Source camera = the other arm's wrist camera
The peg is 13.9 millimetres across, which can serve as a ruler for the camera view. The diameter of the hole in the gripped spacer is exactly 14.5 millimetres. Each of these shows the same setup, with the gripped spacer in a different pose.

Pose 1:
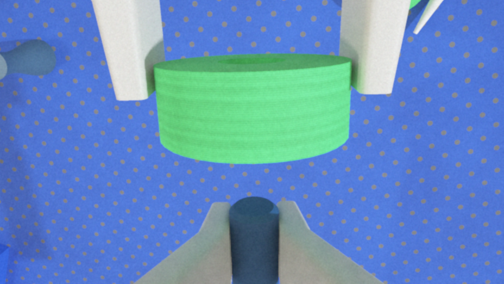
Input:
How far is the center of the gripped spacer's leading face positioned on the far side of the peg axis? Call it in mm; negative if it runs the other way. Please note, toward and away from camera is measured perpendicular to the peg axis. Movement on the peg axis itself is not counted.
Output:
-13.6
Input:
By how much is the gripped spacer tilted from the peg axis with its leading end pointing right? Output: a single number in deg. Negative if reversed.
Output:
0.2
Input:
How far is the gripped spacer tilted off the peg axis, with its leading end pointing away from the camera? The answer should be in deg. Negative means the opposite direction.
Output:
-3.8
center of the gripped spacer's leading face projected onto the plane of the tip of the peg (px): [255, 234]
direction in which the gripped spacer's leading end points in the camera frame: [0.03, 0.96, 0.28]
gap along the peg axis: 26.4 mm

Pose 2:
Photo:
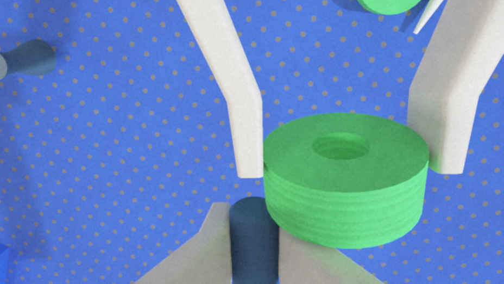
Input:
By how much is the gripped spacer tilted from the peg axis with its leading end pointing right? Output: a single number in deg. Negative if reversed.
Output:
3.4
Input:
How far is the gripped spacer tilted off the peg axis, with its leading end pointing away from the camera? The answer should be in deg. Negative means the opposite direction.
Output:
7.7
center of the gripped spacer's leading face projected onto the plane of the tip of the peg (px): [339, 205]
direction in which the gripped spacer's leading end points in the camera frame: [0.11, 0.89, 0.45]
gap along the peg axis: 3.1 mm

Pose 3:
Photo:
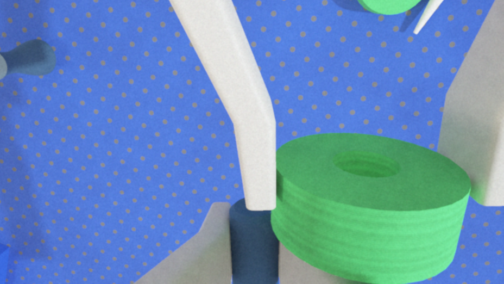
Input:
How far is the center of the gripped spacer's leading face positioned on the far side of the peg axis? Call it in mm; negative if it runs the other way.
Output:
-12.4
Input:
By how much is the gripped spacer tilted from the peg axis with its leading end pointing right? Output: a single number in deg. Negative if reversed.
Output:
-2.5
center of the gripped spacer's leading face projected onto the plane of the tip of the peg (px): [356, 238]
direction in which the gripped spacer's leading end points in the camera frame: [-0.02, 0.94, 0.34]
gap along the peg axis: 3.8 mm

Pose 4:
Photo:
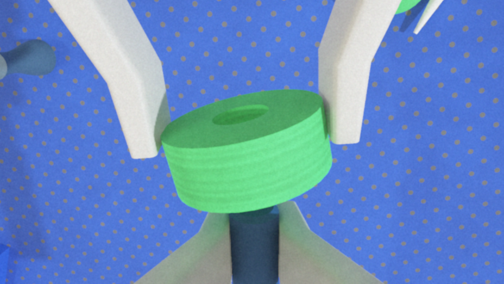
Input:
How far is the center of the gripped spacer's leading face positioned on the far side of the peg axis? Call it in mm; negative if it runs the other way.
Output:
-2.3
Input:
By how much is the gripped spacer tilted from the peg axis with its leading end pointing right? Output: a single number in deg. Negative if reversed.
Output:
11.0
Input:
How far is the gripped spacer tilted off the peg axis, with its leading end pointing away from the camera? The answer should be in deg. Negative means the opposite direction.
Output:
0.0
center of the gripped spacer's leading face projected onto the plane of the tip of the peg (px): [254, 210]
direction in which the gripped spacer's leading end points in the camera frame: [0.22, 0.92, 0.33]
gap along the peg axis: 11.9 mm

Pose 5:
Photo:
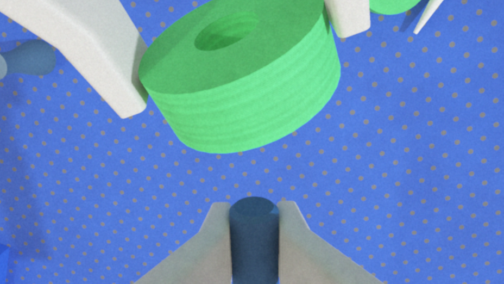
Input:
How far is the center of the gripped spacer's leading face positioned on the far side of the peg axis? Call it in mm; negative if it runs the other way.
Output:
-6.5
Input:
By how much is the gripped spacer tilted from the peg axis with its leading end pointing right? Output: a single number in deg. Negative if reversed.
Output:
19.1
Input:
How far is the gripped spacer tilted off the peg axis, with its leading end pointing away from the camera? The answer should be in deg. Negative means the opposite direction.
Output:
21.6
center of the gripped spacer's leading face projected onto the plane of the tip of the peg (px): [254, 218]
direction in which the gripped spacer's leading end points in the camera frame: [0.36, 0.70, 0.62]
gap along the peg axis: 34.5 mm

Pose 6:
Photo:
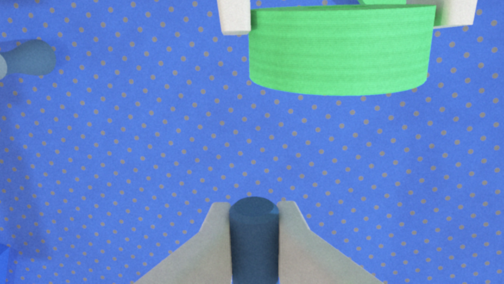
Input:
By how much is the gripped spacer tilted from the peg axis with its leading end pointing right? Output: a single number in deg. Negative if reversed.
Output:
0.0
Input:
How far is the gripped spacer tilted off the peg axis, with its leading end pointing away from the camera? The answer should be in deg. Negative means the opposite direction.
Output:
0.0
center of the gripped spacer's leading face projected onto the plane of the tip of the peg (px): [327, 207]
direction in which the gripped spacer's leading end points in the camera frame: [0.03, 0.94, 0.34]
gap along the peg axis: 36.2 mm

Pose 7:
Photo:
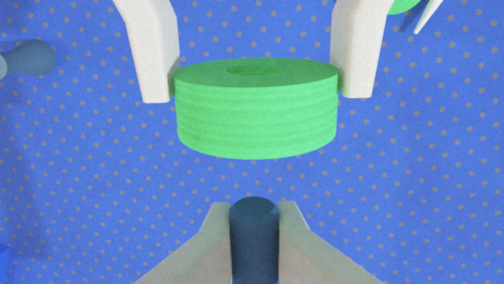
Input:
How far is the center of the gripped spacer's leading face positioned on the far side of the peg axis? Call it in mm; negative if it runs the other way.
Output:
1.8
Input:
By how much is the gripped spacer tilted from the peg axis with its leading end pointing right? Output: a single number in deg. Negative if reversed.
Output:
0.0
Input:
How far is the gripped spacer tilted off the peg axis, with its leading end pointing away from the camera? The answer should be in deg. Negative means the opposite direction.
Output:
0.0
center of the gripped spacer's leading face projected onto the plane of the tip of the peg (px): [257, 202]
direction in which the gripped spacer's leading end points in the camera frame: [0.03, 0.94, 0.34]
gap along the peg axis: 21.9 mm

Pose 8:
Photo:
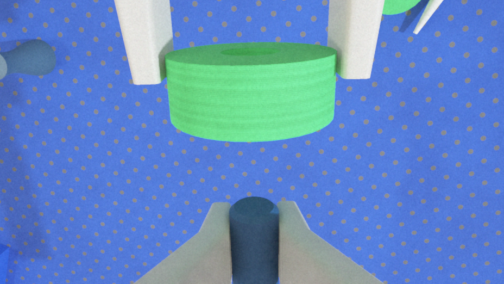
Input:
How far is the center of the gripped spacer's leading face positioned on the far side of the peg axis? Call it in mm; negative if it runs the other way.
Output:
0.0
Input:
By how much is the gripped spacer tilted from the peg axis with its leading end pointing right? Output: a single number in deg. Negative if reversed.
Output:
0.0
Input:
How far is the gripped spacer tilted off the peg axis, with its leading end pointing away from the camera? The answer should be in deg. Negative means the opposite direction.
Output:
0.0
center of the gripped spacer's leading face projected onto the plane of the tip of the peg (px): [253, 206]
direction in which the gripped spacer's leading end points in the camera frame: [0.03, 0.94, 0.34]
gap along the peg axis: 26.6 mm
